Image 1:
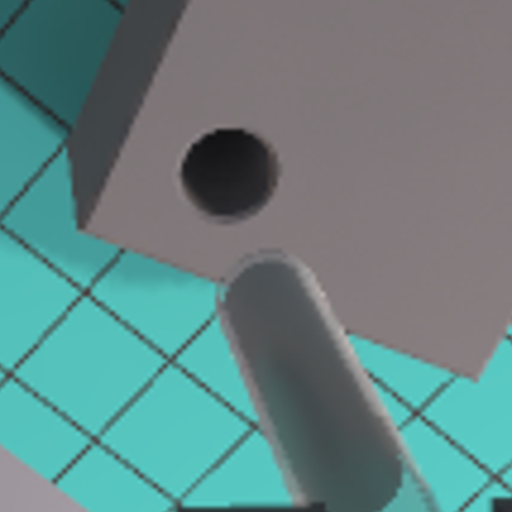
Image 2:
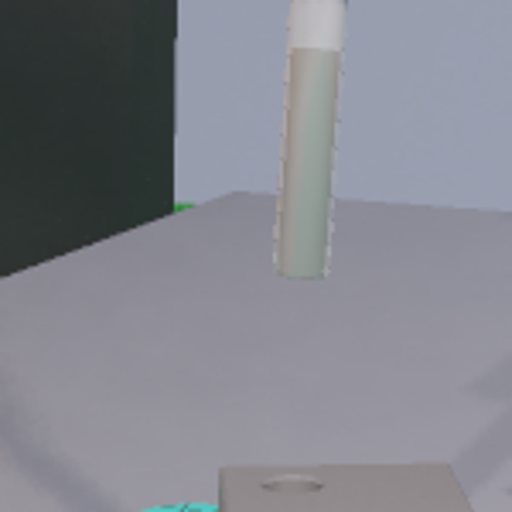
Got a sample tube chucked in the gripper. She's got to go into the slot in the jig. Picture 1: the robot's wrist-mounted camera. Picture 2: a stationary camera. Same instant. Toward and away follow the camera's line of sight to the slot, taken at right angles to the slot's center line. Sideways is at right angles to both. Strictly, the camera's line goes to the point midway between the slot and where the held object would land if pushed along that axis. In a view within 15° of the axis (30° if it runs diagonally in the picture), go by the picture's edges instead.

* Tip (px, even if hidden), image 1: (264, 296)
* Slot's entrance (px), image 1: (226, 174)
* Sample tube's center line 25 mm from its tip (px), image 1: (306, 384)
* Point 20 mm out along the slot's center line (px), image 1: (244, 227)
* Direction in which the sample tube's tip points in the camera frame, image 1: [0.01, -0.48, 0.88]
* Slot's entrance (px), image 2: (292, 484)
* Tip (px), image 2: (300, 273)
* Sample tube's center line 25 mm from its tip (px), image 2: (308, 154)
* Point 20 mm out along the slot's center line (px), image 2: (295, 391)
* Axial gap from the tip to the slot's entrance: 45 mm
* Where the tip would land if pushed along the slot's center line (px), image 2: (295, 482)
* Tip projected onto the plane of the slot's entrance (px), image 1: (222, 169)
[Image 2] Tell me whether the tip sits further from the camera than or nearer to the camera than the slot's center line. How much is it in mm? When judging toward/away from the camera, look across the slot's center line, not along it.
Further, 1 mm
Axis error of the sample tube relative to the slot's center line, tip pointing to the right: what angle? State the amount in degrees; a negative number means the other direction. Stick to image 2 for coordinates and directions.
-2.2
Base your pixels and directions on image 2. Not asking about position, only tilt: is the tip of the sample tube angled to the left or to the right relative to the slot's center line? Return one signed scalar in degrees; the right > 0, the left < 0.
-2.2
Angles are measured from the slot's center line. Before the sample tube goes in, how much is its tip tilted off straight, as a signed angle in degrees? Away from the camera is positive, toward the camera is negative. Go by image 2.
+1.8°
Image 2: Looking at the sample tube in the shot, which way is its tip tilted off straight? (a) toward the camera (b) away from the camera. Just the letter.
b
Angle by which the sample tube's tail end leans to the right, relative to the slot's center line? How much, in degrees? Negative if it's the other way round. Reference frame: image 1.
2.8
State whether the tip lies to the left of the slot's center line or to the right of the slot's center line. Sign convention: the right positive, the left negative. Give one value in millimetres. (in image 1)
0
